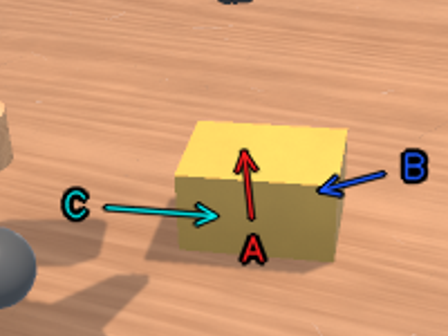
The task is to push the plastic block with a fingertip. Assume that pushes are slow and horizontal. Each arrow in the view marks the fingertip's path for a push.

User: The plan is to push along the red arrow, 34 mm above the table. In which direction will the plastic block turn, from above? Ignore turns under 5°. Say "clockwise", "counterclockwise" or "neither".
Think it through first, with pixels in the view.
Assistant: The push goes from [251, 218] to [244, 152].
In the view, it goes mostly up.
The center of mass is at [263, 189]. Projected to the push's height, it's at [263, 168].
The push's line passes left of the center of mass.
Pushing up, left of the center of mass, turns it clockwise.
Answer: clockwise
